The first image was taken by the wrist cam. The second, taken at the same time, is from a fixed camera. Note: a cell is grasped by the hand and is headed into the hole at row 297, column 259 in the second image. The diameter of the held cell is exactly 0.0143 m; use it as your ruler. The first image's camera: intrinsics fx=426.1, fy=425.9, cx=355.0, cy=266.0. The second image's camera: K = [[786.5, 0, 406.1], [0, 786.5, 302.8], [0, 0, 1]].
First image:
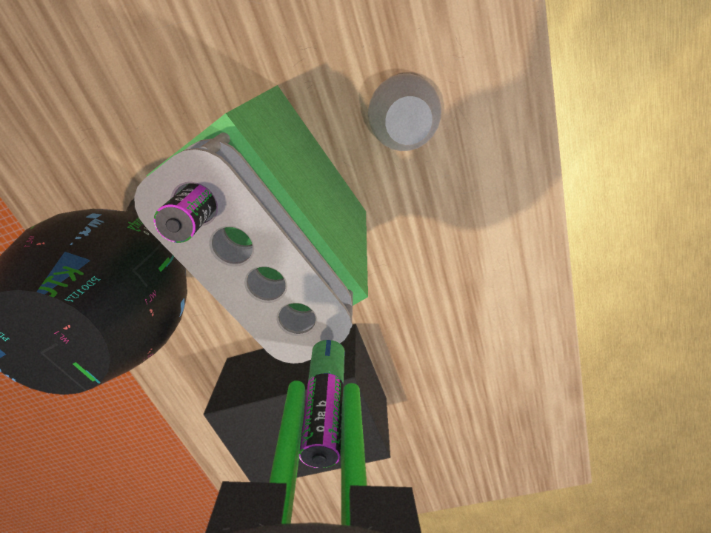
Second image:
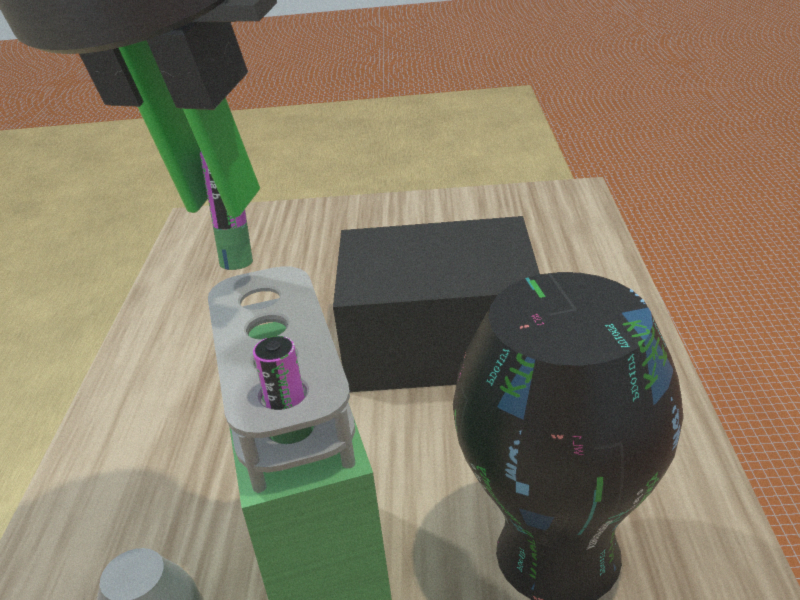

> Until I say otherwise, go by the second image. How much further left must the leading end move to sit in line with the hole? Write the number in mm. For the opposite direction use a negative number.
-6.3
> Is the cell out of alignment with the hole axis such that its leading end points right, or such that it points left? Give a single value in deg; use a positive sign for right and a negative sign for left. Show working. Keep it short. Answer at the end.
Leading end at (236, 263)
20 mm back along its center line: (229, 220)
If it were straight, that would be at (226, 222)
The difference has a component of 3.1 px right
At about 2.44 px/mm, that's 3.1 / 2.44 = 1.3 mm
Its rear end leans asin(1.3 / 20) = 4° that way, so its leading end points left
=> -4
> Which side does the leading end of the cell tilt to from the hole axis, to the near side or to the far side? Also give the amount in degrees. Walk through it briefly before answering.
Leading end at (236, 263)
20 mm back along its center line: (229, 220)
If it were straight, that would be at (226, 222)
The difference has a component of 2.1 px to the far side
At about 1.08 px/mm, that's 2.1 / 1.08 = 1.9 mm
Its rear end leans asin(1.9 / 20) = 5° that way, so its leading end points to the near side
=> 5° to the near side
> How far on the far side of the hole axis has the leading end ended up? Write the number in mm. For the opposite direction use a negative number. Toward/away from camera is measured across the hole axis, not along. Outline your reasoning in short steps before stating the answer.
The second image: leading end at (236, 263), hole at (259, 297)
The first image: leading end at (328, 350), hole at (296, 319)
Let g be the gap along the axis, d the offset away from the second image's camera, and s the offset to the right in the second image
s ≈ -6.3 mm
In the second image it looks 16.3 mm out along the axis: 0.85 g + 0.53 d + 0.01 s = 16.3
In the first image it looks 16.5 mm across the axis (right is positive): 0.75 d - 0.67 s = 16.5
Solving: g = 9.0 mm, d = 16.4 mm
=> 16.4
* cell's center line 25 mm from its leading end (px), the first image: (324, 397)
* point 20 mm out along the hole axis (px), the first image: (290, 348)
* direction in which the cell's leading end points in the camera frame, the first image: [0.01, -0.57, 0.82]
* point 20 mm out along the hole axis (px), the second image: (250, 256)
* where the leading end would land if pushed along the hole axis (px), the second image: (240, 280)
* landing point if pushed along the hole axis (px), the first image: (329, 338)
